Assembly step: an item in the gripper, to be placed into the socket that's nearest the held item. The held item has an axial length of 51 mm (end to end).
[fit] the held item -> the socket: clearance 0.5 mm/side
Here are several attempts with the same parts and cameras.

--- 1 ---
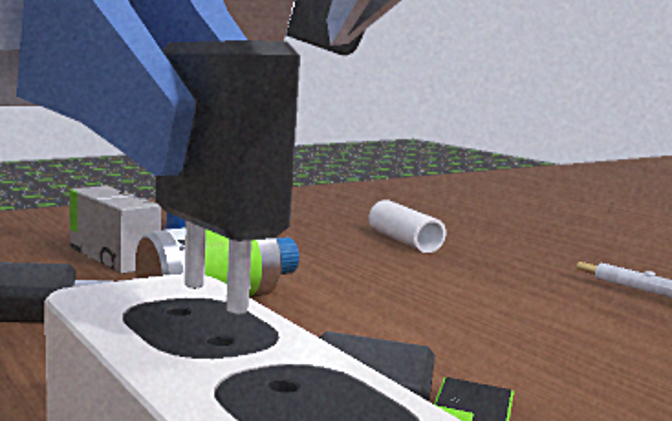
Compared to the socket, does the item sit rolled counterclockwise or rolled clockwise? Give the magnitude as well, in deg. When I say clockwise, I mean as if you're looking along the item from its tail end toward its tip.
1° clockwise
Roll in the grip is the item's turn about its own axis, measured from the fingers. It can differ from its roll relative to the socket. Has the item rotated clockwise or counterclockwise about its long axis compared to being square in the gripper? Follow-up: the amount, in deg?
1° clockwise
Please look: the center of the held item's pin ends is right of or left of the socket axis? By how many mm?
3.1 mm right
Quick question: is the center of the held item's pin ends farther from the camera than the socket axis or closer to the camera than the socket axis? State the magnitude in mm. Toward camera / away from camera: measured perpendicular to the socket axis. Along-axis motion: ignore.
5.8 mm closer
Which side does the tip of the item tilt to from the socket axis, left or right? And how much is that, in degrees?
0°
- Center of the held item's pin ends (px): (214, 298)
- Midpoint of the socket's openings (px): (198, 324)
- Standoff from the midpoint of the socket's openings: 8.1 mm

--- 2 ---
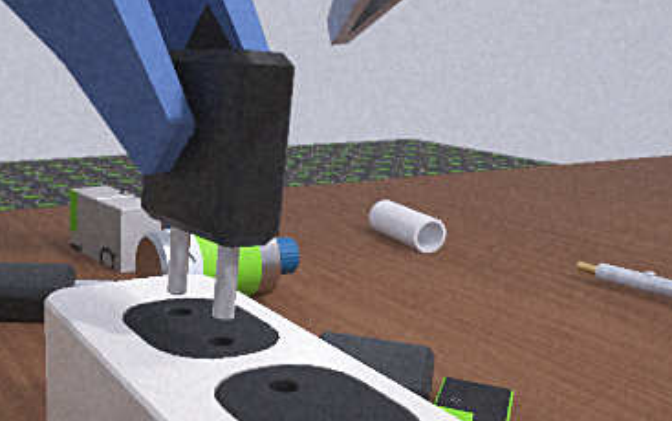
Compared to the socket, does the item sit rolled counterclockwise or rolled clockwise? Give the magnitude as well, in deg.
2° counterclockwise
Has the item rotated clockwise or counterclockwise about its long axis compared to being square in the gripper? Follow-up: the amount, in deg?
3° clockwise
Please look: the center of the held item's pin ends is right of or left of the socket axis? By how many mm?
0.1 mm left
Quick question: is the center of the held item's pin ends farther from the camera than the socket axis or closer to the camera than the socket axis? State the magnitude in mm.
5.6 mm closer
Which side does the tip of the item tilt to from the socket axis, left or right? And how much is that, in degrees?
2° left
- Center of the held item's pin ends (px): (198, 305)
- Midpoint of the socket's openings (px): (198, 324)
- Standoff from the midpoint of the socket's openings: 6.5 mm

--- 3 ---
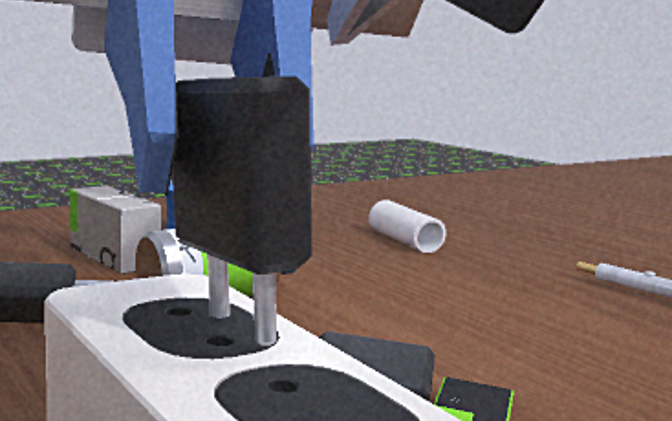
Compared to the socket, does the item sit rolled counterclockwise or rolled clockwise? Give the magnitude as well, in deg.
1° clockwise
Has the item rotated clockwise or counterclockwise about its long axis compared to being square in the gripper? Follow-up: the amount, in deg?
19° counterclockwise
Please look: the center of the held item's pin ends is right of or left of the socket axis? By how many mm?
9.2 mm right
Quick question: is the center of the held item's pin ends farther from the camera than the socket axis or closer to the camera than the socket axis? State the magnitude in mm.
5.2 mm closer
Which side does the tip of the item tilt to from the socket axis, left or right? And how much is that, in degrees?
5° right
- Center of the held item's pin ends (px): (241, 329)
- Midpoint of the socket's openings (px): (198, 324)
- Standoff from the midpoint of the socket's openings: 1.6 mm

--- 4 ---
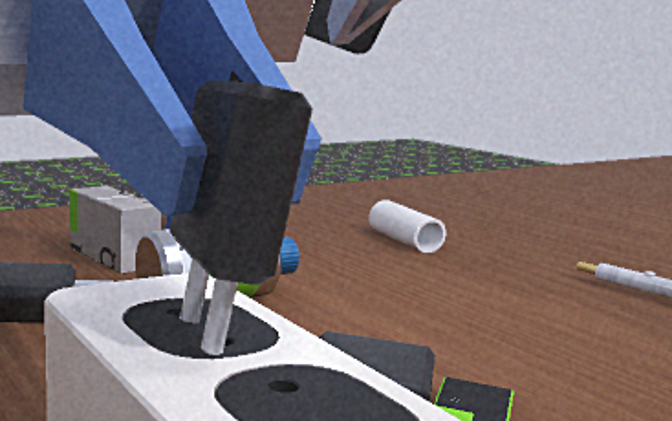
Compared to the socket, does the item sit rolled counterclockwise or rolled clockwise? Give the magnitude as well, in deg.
14° clockwise
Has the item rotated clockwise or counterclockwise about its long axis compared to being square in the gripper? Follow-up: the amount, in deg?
14° clockwise
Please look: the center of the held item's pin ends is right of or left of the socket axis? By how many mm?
0.3 mm right
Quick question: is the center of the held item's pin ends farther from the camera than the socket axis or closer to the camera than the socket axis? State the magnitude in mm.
8.7 mm closer
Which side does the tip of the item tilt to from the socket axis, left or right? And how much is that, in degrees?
10° left
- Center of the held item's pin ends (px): (199, 335)
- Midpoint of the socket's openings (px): (198, 324)
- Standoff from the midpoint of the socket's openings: 0.9 mm

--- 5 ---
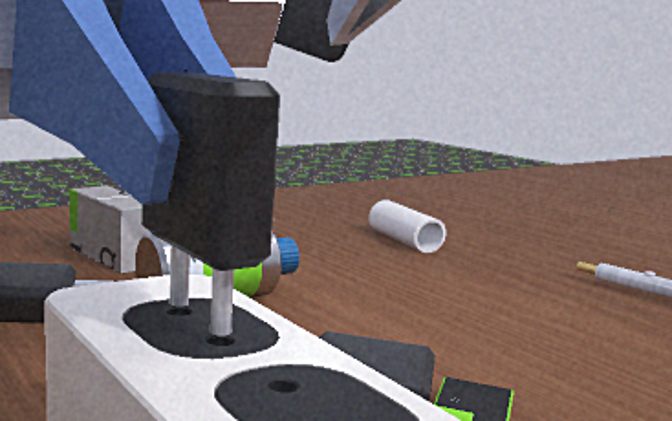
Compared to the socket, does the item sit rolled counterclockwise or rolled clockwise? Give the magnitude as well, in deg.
0°
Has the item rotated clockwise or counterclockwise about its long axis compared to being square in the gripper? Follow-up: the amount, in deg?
0°
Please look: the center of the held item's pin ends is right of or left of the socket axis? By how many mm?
0.0 mm
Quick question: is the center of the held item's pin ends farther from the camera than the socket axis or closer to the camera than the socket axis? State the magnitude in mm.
0.0 mm
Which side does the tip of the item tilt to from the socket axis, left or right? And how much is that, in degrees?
0°
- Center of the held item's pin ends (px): (198, 319)
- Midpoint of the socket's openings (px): (198, 324)
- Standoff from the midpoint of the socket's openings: 1.4 mm

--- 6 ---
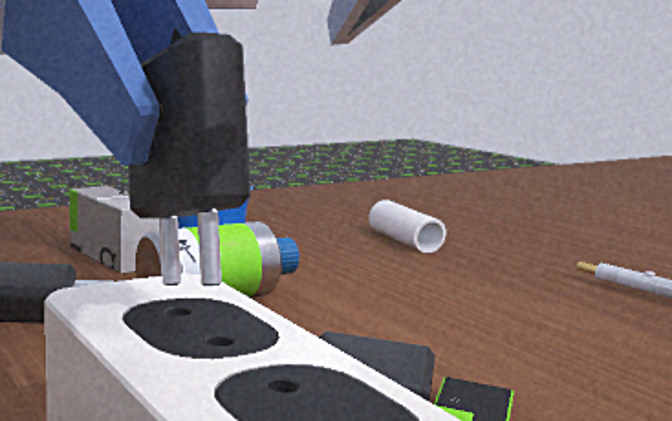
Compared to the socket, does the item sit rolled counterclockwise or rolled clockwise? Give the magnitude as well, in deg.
0°
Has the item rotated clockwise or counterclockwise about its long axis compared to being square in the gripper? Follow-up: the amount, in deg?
1° counterclockwise
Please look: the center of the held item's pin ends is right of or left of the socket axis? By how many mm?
2.0 mm left
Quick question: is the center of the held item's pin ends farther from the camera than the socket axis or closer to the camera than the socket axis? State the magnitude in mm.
4.7 mm farther
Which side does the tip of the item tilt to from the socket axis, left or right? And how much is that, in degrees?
5° right
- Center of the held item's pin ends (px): (190, 285)
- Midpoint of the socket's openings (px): (198, 324)
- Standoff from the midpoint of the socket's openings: 7.4 mm

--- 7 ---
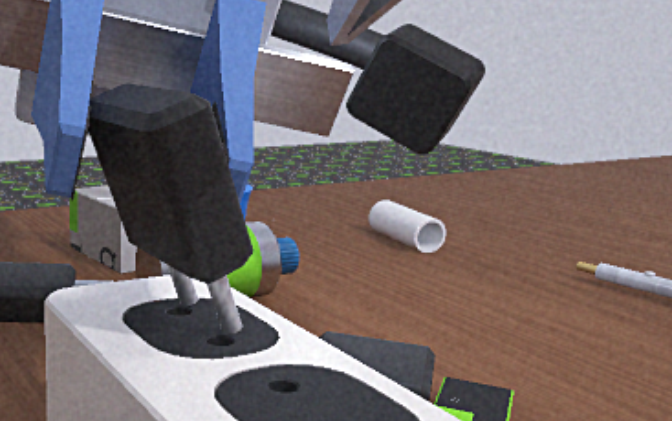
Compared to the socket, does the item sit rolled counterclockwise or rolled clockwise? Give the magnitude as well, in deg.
1° counterclockwise
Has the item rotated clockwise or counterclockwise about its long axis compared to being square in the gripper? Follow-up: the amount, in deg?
23° counterclockwise
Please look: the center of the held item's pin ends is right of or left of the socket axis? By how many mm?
2.5 mm right
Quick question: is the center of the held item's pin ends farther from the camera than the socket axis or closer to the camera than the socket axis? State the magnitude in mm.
3.7 mm farther
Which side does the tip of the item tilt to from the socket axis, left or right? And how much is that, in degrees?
18° right
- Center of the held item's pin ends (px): (210, 316)
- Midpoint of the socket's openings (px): (198, 324)
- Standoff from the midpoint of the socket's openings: 0.8 mm

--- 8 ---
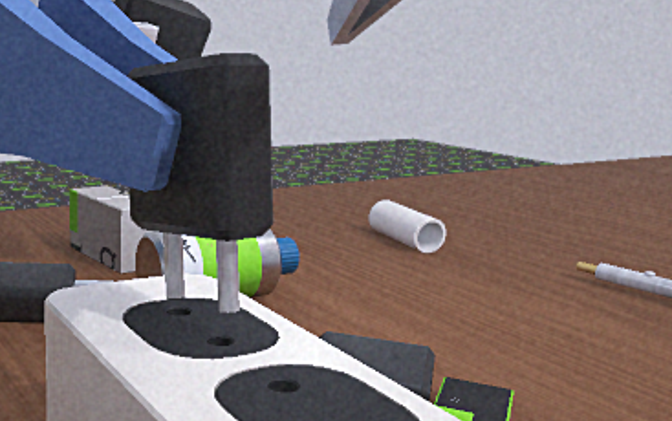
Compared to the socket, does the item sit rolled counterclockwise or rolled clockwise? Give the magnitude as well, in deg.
9° counterclockwise
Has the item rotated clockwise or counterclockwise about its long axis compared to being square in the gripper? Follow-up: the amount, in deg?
14° clockwise
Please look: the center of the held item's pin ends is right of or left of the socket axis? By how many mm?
0.4 mm right
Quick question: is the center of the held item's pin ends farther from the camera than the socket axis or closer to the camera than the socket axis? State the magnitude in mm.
0.2 mm farther
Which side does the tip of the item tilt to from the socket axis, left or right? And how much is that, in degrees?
4° right
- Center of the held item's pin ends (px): (201, 305)
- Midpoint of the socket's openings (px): (198, 324)
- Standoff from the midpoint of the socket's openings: 4.4 mm
